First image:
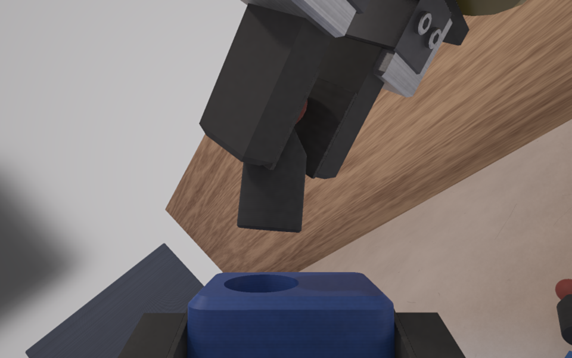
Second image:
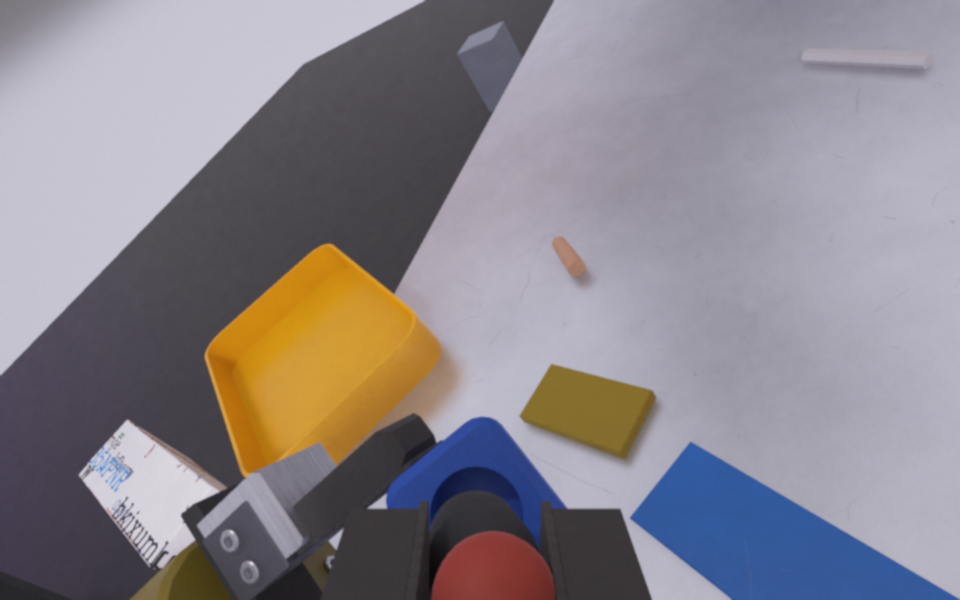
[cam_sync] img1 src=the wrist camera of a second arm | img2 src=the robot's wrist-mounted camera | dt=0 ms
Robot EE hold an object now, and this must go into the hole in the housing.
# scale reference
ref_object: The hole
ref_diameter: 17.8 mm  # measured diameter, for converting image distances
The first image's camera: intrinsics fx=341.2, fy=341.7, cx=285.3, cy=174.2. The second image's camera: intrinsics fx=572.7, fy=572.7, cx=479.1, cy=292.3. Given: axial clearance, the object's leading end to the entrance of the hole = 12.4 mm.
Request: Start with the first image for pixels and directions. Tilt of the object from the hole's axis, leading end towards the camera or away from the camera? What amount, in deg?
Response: towards, 6°
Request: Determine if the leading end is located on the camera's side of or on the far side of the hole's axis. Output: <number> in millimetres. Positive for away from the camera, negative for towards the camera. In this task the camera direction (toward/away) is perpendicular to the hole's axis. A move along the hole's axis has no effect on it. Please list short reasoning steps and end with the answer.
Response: Leading end at (269, 230), hole at (261, 282)
Gap along the axis ≈ 12.4 mm
Pushed straight in, it lands at (268, 283)
Its miss has a component of 0.6 px towards the camera
Scale that way ≈ 1.02 px/mm
Offset = 0.6 / 1.02 = 0.6 mm
Answer: -0.6
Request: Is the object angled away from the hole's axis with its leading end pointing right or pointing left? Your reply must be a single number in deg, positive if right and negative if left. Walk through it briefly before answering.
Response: Leading end at (269, 230)
10 mm back along its center line: (272, 188)
If it were straight, that would be at (269, 188)
The difference has a component of 3.6 px right
At about 4.12 px/mm, that's 3.6 / 4.12 = 0.9 mm
Its back end leans asin(0.9 / 10) = 5° that way, so its leading end points left
Answer: -5
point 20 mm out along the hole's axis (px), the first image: (261, 198)
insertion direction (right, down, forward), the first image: [0.00, 1.00, -0.07]
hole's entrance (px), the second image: (476, 515)
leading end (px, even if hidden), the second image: (475, 538)
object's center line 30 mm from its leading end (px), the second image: (491, 591)
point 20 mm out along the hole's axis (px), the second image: (466, 537)
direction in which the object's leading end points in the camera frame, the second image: [-0.07, 0.21, 0.97]
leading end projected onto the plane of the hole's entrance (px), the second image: (480, 524)
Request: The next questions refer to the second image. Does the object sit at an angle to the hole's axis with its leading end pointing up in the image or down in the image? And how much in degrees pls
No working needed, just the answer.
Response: 0°
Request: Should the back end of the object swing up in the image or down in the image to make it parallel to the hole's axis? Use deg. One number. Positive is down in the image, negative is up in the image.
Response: 0
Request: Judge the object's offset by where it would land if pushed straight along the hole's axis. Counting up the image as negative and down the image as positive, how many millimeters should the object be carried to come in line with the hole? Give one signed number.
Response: -1.7 mm
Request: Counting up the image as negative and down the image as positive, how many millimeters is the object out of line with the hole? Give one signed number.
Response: +1.7 mm
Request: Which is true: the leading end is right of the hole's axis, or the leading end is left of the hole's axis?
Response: right
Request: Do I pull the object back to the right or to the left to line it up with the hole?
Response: left
